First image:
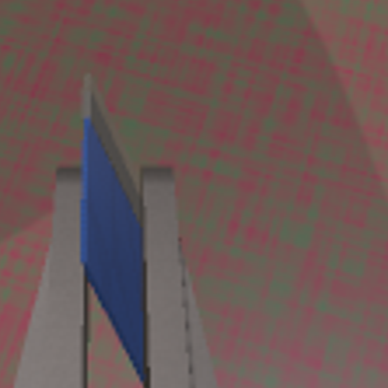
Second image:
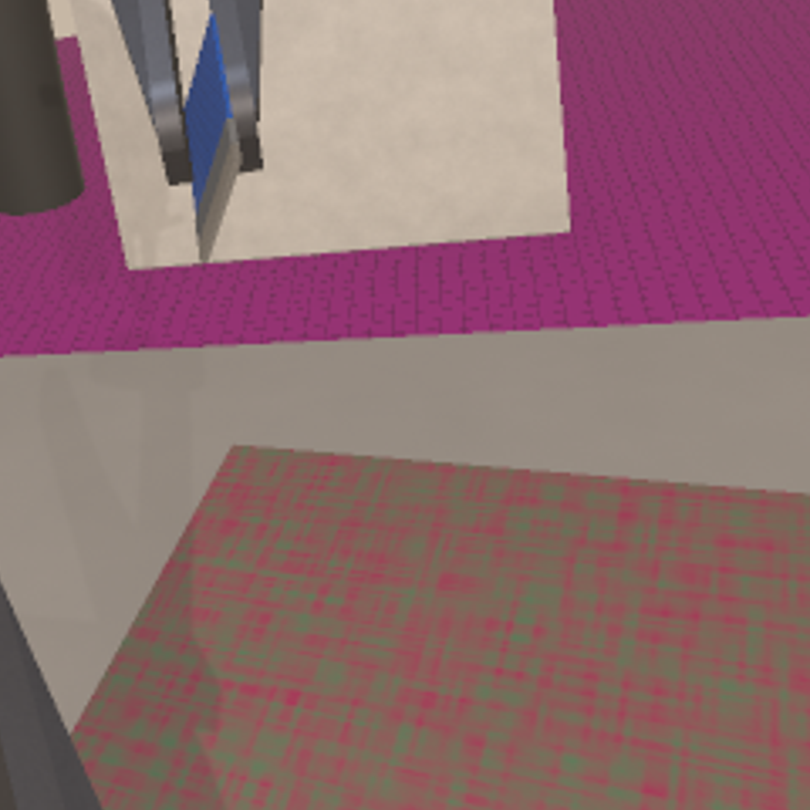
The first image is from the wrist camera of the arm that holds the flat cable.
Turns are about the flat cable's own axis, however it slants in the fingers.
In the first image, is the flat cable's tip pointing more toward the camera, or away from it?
away
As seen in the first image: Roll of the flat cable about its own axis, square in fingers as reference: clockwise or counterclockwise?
counterclockwise
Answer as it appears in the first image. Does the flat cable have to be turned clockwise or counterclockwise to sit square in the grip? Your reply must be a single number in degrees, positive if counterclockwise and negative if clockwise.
-20
